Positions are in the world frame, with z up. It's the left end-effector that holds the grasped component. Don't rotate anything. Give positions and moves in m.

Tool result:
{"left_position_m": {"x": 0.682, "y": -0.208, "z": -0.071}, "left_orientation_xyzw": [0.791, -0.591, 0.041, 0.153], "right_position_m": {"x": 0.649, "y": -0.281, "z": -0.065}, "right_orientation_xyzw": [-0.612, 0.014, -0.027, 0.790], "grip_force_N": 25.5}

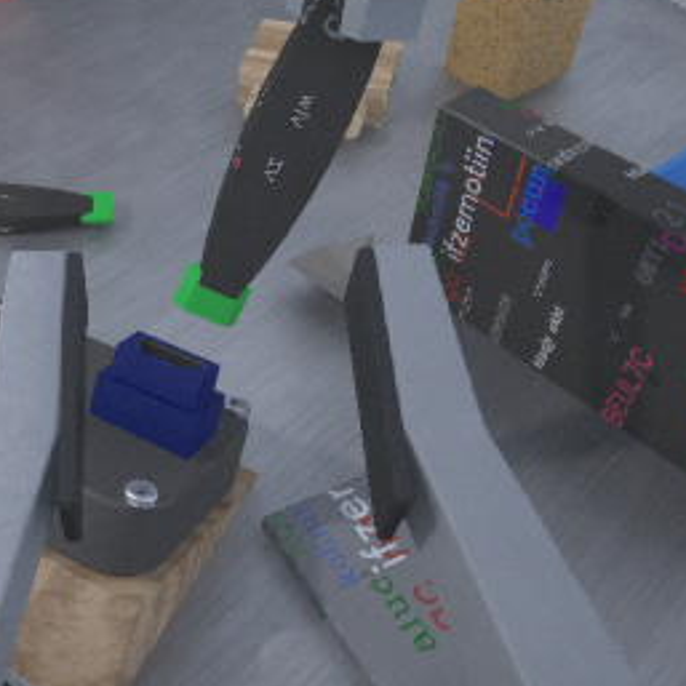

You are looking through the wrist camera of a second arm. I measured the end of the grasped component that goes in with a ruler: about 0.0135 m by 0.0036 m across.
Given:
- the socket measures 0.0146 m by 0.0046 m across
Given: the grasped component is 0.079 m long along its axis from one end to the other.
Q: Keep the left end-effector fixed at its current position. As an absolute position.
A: {"x": 0.682, "y": -0.208, "z": -0.071}
